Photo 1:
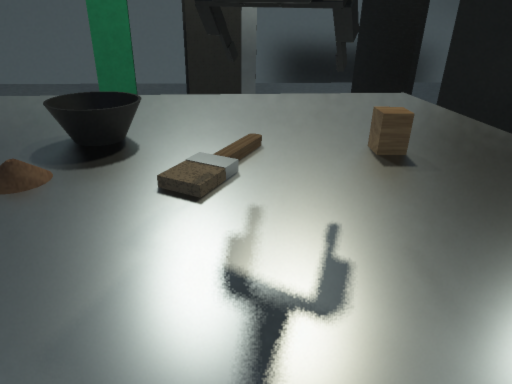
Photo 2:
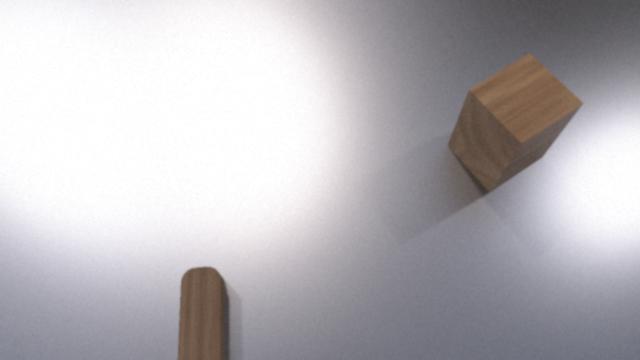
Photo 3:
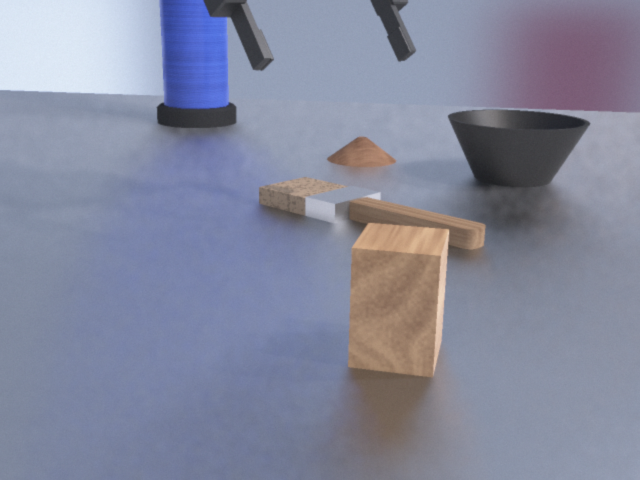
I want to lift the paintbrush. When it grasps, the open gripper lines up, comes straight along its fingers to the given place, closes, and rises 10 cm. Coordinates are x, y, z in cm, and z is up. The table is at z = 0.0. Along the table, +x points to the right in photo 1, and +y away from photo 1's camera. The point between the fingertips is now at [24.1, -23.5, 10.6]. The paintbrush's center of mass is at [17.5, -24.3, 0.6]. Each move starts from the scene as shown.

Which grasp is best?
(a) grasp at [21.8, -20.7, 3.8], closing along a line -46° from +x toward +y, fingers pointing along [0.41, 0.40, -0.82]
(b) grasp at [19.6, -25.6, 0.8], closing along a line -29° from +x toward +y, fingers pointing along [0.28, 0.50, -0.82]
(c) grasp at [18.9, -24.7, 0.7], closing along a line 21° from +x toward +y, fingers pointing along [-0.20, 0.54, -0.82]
(b)
